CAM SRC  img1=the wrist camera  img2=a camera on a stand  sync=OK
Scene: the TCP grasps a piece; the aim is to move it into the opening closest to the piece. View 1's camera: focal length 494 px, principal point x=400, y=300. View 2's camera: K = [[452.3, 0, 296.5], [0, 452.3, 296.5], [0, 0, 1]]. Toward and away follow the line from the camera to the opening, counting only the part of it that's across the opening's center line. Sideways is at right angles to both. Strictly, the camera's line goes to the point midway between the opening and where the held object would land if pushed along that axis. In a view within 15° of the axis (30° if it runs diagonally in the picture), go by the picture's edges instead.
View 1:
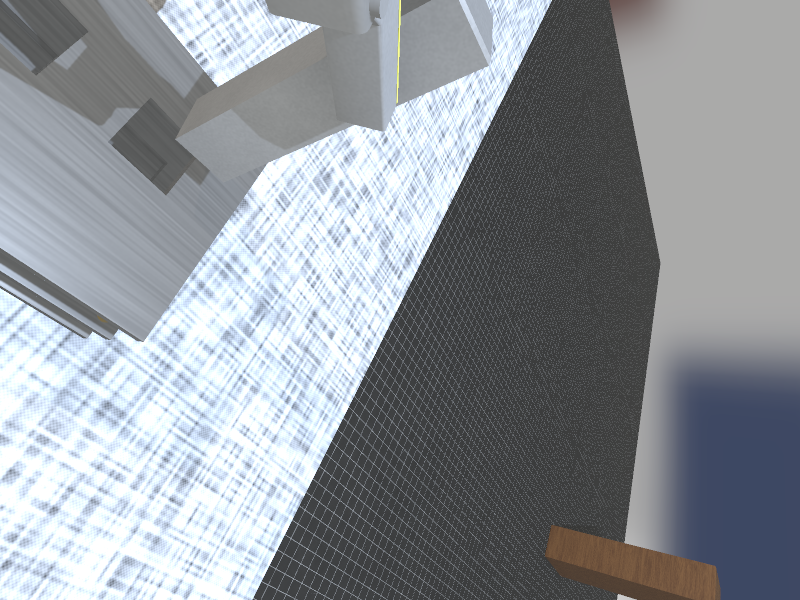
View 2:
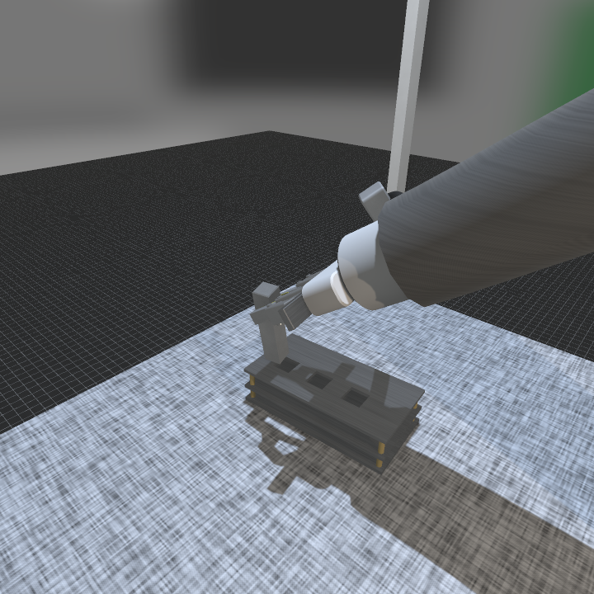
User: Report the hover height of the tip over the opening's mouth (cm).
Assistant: 1.07
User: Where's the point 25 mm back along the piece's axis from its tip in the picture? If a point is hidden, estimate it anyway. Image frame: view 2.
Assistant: x=274, y=337
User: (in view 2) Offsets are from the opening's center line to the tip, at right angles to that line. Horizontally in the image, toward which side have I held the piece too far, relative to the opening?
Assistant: The left.
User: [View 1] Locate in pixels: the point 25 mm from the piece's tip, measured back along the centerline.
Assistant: x=272, y=109
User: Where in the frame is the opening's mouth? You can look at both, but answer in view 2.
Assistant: x=286, y=364
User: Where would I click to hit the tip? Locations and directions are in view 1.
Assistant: x=208, y=142
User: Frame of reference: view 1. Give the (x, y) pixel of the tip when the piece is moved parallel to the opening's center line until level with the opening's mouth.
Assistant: x=187, y=149
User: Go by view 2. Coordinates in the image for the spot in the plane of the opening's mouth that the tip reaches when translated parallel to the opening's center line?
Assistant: x=277, y=365
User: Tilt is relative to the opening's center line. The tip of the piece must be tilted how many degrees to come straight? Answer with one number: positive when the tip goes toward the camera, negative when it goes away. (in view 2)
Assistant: +9°
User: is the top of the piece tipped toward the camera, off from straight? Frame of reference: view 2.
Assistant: yes
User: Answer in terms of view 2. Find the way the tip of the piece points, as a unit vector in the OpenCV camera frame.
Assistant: [0.10, 0.78, 0.62]
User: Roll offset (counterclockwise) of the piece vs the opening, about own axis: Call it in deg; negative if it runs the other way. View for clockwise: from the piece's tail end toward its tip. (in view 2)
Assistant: 6
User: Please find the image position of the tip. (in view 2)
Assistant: x=277, y=356
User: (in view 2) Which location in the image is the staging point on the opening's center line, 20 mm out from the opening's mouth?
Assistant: x=286, y=347
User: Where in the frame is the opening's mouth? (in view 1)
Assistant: x=158, y=146
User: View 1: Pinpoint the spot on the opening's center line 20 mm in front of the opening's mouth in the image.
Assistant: x=198, y=131
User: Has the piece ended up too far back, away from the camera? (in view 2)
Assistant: No
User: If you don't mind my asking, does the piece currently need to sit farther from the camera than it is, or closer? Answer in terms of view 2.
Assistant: farther
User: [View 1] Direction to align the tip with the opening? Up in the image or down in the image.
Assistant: up
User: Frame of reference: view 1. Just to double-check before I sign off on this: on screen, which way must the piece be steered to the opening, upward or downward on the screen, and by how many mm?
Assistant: Upward, 3.4 mm
